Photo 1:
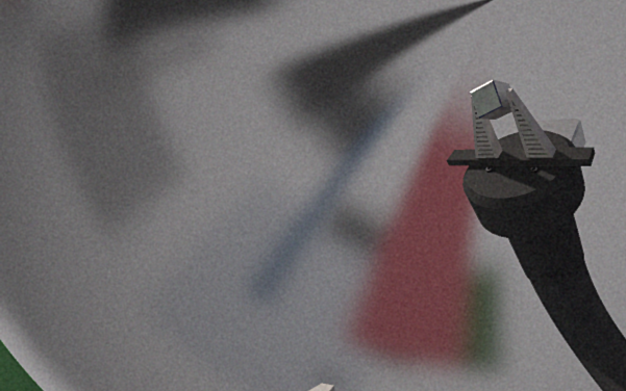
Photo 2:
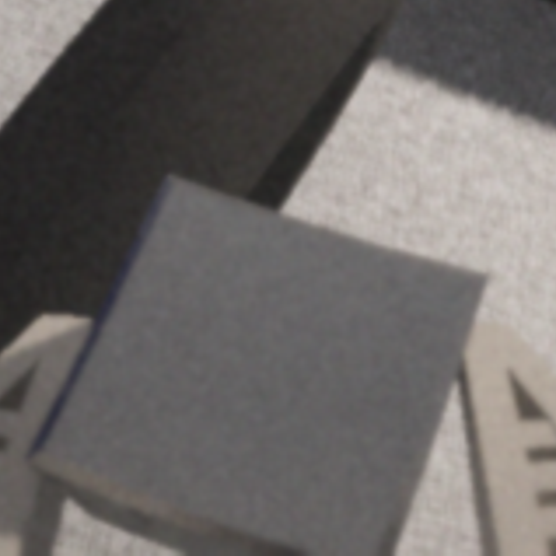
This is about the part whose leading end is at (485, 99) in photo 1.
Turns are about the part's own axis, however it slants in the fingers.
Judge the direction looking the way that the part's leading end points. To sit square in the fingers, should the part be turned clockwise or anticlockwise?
anticlockwise
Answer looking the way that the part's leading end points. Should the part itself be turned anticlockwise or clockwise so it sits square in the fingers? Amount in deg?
anticlockwise, 19°
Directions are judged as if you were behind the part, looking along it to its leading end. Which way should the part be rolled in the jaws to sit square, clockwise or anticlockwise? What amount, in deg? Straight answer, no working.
anticlockwise, 19°
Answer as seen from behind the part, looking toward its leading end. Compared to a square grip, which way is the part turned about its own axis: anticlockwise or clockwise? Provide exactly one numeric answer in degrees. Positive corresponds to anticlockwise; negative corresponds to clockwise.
-19
